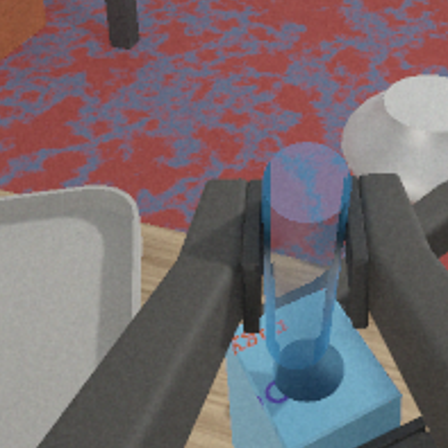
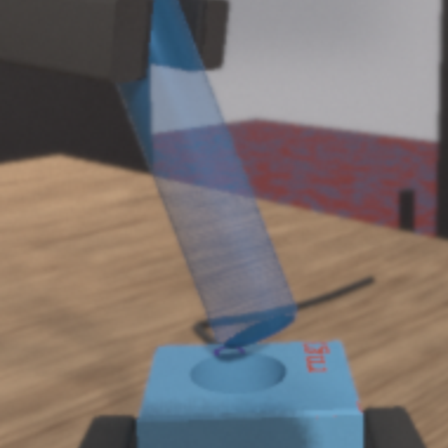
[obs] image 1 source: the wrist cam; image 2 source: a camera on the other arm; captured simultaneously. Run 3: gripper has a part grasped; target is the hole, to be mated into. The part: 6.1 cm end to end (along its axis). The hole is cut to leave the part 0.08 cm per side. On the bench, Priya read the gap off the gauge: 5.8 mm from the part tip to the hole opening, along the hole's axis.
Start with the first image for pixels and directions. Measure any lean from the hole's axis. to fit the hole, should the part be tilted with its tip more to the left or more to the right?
right

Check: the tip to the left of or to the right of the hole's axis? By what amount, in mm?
2.0 mm left

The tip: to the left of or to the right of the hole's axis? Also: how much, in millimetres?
2.0 mm left

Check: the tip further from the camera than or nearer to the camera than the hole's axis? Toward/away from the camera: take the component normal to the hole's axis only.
further

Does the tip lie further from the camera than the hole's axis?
yes

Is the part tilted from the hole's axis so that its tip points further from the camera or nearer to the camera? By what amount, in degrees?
21.4° further
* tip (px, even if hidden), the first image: (297, 336)
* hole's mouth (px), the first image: (308, 369)
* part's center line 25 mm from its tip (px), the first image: (300, 284)
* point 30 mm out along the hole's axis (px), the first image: (306, 251)
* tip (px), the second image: (259, 331)
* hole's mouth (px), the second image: (238, 371)
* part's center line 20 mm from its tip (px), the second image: (209, 202)
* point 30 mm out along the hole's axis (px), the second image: (234, 167)
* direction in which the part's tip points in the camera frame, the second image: [0.36, 0.93, 0.03]
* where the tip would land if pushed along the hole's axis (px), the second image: (260, 369)
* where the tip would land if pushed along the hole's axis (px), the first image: (297, 357)
